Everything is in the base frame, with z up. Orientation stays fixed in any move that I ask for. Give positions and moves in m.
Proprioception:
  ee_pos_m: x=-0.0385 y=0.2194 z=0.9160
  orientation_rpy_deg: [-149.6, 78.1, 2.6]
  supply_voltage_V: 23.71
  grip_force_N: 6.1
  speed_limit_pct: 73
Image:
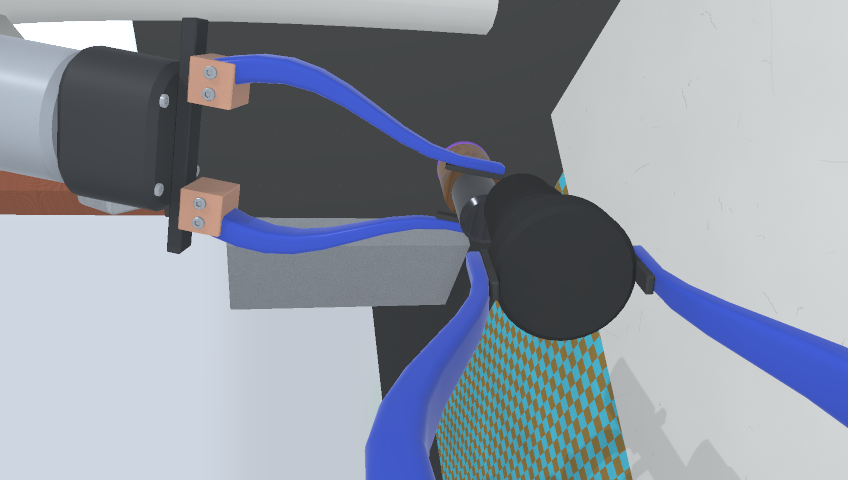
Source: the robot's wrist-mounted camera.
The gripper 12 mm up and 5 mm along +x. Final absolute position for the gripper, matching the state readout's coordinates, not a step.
x=-0.0335 y=0.2194 z=0.9280
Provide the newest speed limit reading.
73%
